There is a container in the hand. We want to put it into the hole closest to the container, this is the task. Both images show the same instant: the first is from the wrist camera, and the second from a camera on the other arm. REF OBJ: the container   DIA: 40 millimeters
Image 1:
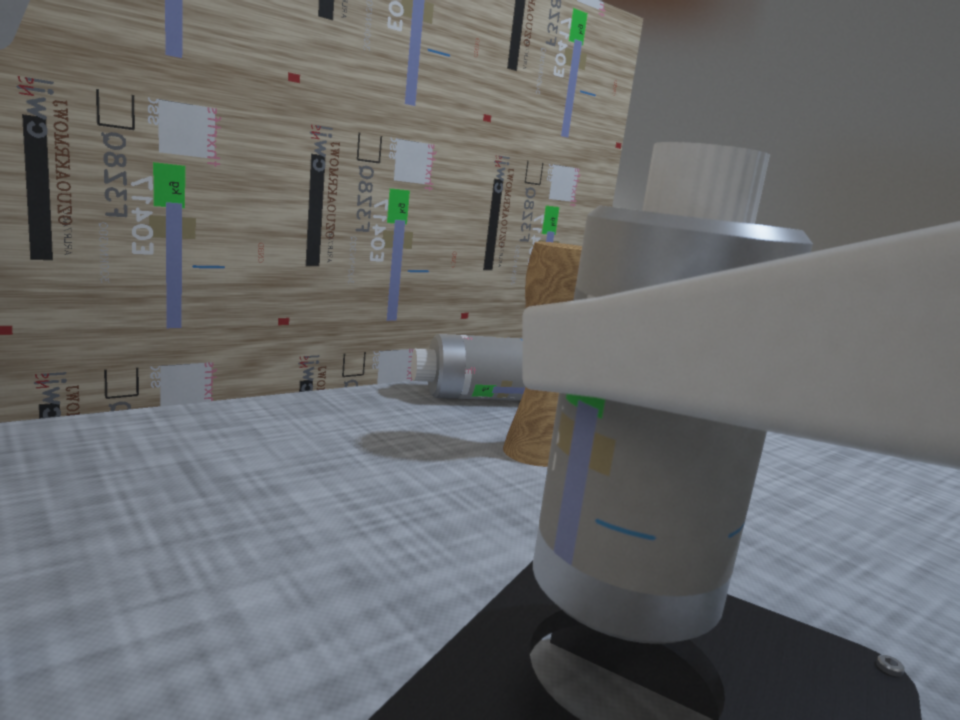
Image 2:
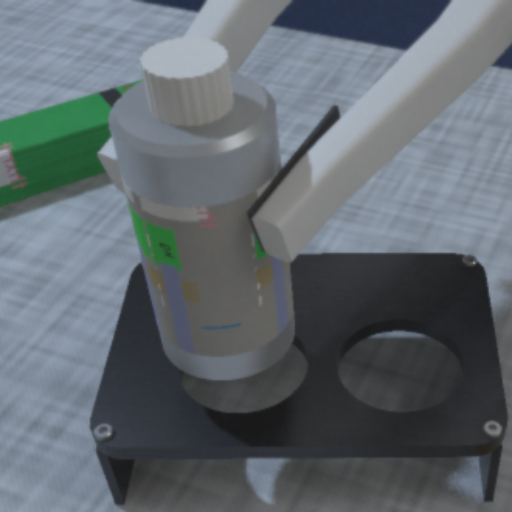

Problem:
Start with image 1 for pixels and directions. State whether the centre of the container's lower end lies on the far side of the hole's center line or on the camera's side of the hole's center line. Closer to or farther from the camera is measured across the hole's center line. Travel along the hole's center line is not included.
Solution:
far side
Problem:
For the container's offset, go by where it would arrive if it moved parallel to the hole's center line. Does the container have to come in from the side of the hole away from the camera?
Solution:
Yes
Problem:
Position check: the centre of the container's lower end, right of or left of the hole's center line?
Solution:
left
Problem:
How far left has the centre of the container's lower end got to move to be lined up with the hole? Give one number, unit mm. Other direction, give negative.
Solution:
-3
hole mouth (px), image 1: [624, 664]
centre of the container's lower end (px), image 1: [623, 586]
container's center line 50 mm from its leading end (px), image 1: [668, 363]
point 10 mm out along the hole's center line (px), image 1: [633, 624]
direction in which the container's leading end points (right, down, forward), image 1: [-0.12, 0.96, 0.25]
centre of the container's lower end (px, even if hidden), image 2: [229, 336]
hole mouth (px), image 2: [244, 364]
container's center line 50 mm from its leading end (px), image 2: [207, 201]
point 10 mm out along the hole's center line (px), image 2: [240, 342]
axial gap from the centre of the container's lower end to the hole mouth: 16 mm
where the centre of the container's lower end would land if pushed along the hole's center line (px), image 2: [235, 373]
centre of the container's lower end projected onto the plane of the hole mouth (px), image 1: [611, 651]
